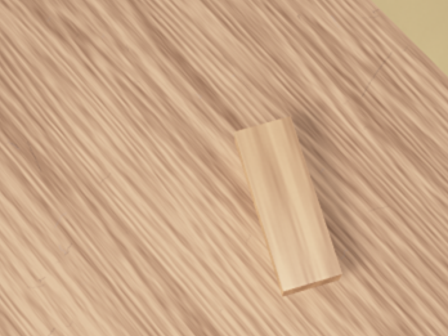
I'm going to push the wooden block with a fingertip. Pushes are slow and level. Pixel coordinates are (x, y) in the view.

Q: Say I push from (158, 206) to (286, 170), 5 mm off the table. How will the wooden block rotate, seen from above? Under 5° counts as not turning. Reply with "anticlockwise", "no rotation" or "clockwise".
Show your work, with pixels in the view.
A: In the view, it goes mostly right.
The center of mass is at (286, 205).
The push's line passes above the center of mass.
Pushing right, above the center of mass, turns it clockwise.
Answer: clockwise
